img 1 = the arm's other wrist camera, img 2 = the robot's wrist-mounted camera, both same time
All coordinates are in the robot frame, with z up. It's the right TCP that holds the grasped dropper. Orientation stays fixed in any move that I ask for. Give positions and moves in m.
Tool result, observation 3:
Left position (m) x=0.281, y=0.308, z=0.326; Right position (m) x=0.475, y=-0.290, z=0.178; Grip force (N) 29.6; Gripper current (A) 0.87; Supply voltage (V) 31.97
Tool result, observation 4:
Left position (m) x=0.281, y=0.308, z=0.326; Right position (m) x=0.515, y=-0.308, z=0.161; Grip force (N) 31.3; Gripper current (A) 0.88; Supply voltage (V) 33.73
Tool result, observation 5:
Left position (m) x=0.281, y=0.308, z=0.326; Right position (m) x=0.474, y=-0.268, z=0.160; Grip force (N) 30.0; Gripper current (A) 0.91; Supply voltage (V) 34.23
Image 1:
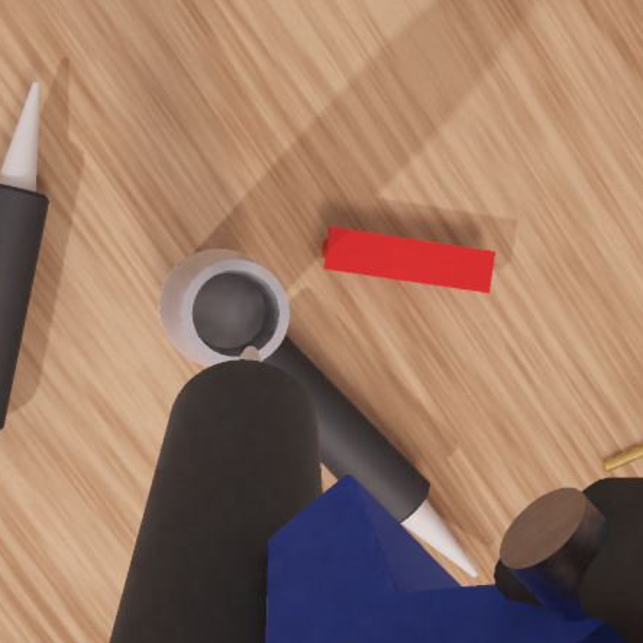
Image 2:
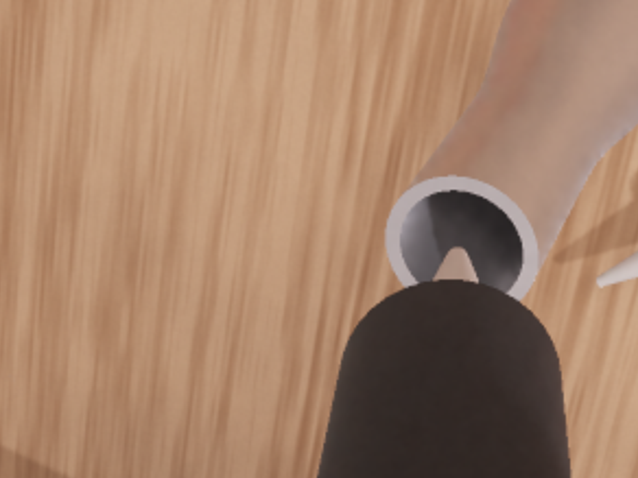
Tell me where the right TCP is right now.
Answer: x=0.474, y=-0.268, z=0.160
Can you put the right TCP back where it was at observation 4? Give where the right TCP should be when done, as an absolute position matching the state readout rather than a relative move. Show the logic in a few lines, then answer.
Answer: Now at x=0.474, y=-0.268, z=0.160
Move by x=0.041, y=-0.040, z=0.001
x: 0.474 + 0.041 = 0.515
y: -0.268 - 0.040 = -0.308
z: 0.160 + 0.001 = 0.161
Final answer: x=0.515, y=-0.308, z=0.161
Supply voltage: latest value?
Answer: 34.23 V
